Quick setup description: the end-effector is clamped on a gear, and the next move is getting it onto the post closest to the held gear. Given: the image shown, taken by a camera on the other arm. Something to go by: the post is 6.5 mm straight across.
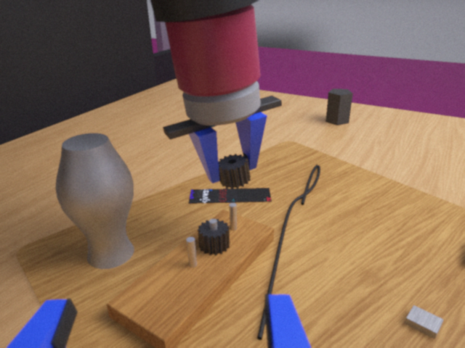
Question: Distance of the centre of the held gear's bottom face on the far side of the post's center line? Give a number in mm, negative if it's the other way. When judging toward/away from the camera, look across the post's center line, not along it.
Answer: +2.4
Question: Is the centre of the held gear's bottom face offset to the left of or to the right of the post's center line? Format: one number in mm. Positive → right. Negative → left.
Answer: +3.1
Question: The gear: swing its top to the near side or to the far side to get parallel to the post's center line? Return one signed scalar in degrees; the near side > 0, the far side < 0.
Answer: -3.4
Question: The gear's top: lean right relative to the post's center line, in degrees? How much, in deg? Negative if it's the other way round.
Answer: -7.7
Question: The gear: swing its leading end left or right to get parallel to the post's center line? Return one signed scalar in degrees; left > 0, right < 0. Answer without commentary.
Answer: +7.7
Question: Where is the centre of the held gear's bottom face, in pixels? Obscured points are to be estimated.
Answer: (235, 180)
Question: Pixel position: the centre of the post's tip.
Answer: (232, 204)
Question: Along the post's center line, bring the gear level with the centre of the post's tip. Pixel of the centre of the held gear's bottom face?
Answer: (236, 203)
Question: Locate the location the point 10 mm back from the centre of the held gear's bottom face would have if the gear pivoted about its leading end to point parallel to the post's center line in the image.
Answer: (235, 170)
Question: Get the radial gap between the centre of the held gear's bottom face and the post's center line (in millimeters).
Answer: 3.9
